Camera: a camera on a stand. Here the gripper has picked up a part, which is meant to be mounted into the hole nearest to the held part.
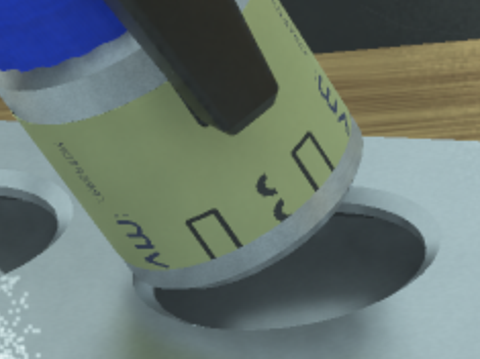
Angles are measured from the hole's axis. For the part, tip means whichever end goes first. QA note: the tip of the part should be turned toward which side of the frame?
Left
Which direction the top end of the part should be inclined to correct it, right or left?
It should be inclined to the right.
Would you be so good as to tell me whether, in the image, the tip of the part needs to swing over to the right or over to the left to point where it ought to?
It needs to swing 21° over to the left.
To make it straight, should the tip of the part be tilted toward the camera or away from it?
The tip should be tilted 6° toward the camera.
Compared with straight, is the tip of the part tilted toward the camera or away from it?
The tip is tilted 6° away from the camera.
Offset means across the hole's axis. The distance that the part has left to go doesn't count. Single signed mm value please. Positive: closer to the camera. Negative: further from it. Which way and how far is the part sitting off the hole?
-3
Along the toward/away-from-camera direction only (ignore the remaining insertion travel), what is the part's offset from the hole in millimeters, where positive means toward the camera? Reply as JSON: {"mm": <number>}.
{"mm": -3}
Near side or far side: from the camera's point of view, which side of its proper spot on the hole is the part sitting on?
Far side
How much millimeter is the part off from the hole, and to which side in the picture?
3 mm to the left
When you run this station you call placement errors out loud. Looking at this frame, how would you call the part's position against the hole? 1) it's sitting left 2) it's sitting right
1
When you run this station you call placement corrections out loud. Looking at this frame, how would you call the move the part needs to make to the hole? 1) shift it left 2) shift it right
2
